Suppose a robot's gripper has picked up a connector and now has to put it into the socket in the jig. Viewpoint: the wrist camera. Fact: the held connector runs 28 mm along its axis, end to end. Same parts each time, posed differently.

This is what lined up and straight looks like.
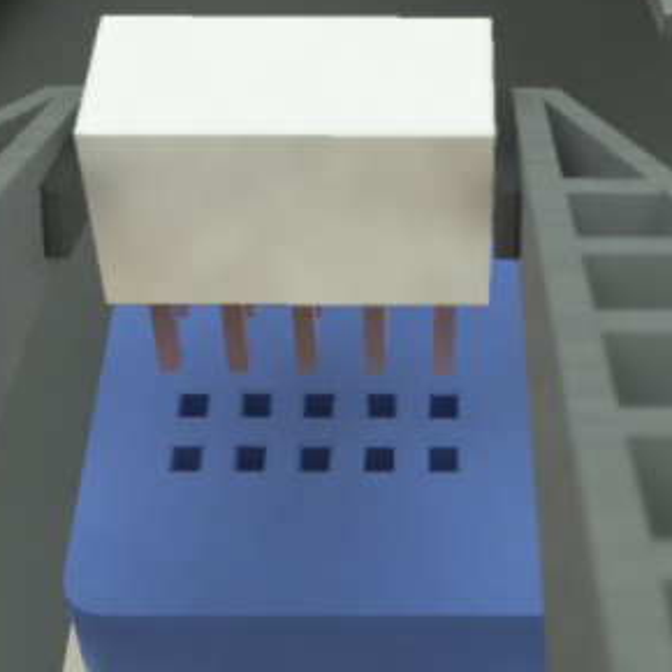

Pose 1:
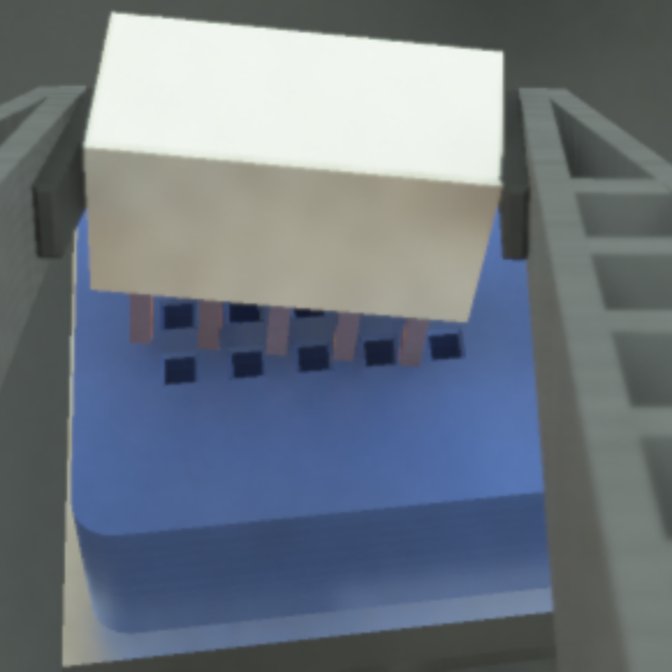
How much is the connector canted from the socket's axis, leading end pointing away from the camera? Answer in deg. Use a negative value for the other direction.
6
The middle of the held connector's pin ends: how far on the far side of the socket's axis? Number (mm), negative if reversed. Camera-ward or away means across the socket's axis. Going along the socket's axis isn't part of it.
0.0
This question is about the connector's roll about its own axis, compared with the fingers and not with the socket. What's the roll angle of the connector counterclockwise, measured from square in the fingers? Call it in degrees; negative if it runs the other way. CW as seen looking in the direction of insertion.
-1
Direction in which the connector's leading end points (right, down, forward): [-0.13, 0.66, 0.74]

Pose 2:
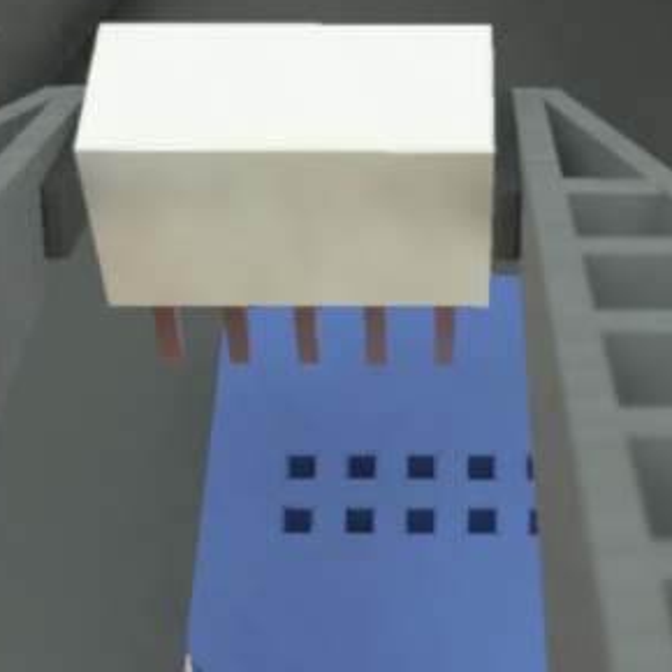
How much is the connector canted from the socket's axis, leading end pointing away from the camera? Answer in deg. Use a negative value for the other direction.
2
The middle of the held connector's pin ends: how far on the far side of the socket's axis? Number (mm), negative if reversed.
2.2
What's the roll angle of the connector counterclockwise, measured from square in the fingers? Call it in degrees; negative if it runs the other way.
0
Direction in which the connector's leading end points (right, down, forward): [-0.01, 0.71, 0.70]

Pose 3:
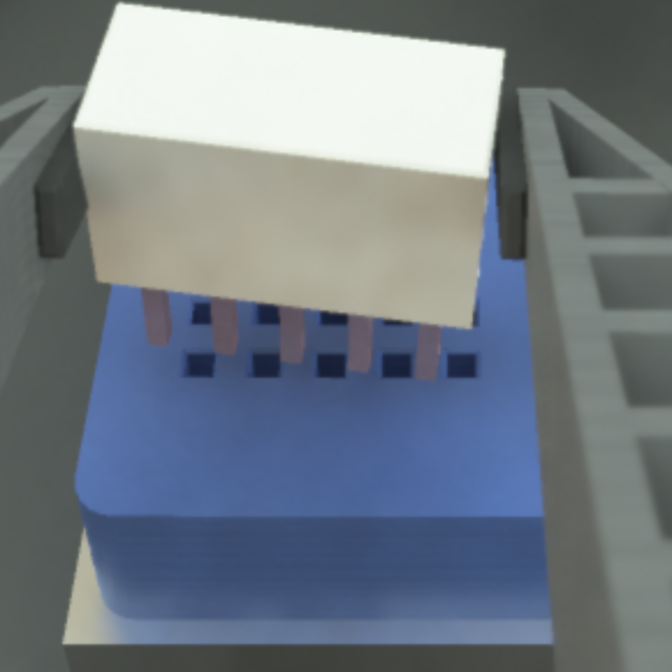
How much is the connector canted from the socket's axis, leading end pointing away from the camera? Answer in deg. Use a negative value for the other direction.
5
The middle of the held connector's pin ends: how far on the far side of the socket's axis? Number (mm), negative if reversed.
-1.7
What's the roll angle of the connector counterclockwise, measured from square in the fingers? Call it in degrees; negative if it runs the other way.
-7
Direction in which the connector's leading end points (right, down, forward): [-0.06, 0.71, 0.71]
